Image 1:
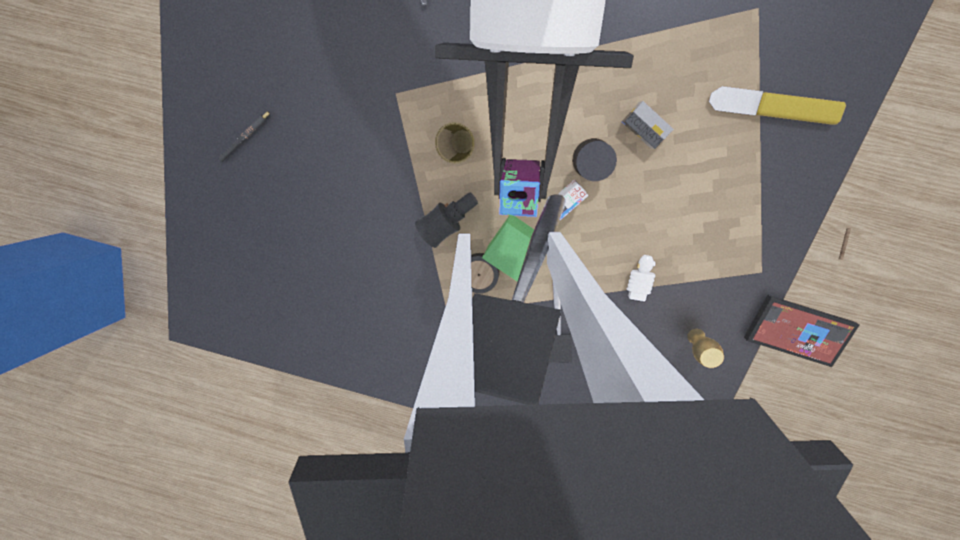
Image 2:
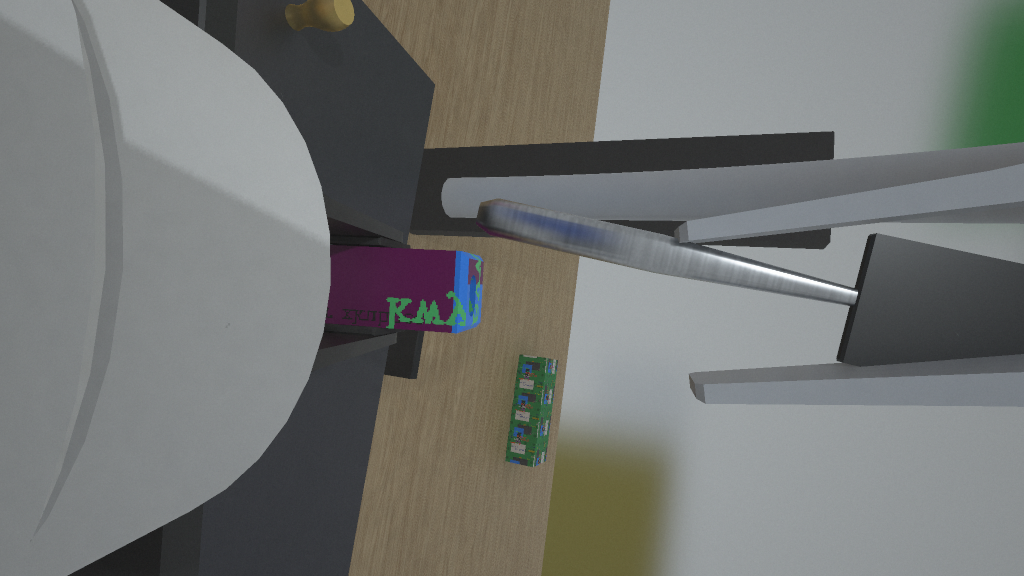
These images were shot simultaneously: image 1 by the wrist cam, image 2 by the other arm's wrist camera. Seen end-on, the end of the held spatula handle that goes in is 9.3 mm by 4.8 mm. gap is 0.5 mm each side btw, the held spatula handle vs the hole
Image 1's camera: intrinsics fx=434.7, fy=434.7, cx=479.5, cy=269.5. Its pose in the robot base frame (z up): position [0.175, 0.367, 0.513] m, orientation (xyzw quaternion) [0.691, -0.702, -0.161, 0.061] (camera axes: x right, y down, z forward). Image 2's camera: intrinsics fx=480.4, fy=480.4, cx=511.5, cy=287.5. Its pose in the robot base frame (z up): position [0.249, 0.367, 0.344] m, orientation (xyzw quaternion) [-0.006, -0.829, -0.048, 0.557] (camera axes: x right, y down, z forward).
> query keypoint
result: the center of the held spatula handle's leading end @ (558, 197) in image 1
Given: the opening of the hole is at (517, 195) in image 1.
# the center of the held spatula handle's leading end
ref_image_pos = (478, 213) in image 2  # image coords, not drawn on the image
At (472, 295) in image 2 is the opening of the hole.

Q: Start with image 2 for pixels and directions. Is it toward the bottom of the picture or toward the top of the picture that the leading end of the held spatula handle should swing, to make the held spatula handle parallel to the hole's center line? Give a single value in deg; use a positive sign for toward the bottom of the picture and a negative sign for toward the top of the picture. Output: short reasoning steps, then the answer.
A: Leading end at (478, 213)
50 mm back along its center line: (682, 259)
If it were straight, that would be at (691, 220)
The difference has a component of 38.7 px toward the bottom of the picture
At about 4.33 px/mm, that's 38.7 / 4.33 = 8.9 mm
Its back end leans asin(8.9 / 50) = 10° that way, so its leading end points toward the top of the picture
Answer: 10
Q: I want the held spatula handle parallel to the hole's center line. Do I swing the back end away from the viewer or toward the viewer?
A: toward
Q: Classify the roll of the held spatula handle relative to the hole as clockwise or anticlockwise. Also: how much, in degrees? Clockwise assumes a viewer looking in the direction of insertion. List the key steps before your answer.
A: Across its leading end, its midline runs from (476, 224) to (481, 202)
Matched to the hole, that would run from (476, 224) to (481, 202)
So it's rolled about 0°
Answer: 0°
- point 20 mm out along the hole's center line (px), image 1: (515, 211)
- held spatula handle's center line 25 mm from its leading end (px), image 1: (549, 219)
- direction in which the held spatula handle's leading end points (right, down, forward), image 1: [0.30, -0.54, 0.79]
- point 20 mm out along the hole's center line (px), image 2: (552, 300)
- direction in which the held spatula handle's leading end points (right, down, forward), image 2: [-0.97, -0.23, 0.10]
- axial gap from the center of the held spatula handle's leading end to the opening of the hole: 0.7 mm
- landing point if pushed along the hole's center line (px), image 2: (476, 213)
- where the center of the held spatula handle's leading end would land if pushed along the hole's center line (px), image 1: (557, 196)
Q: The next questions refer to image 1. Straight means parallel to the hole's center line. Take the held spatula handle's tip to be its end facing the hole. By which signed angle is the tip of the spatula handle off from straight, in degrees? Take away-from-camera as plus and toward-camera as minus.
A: -3°
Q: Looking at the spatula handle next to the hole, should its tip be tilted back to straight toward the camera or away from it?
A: Its tip should be tilted back away from the camera.
